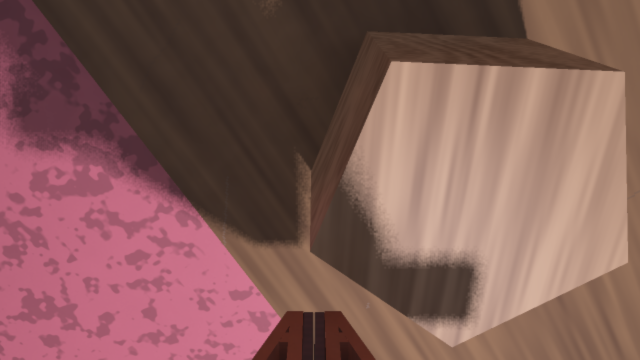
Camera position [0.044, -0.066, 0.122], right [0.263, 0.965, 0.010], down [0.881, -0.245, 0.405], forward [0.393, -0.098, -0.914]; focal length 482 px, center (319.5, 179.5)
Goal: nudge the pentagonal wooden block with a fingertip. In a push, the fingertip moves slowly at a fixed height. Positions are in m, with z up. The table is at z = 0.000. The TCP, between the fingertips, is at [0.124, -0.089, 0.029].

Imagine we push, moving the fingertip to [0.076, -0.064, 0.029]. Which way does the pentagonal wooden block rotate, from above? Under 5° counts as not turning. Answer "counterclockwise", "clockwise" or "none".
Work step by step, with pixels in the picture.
The push goes from [313, 336] to [371, 130].
In the picture, it goes mostly up.
The center of mass is at [451, 169]. Projected to the push's height, it's at [462, 185].
The push's line passes left of the center of mass.
Pushing up, left of the center of mass, turns it clockwise.
Answer: clockwise
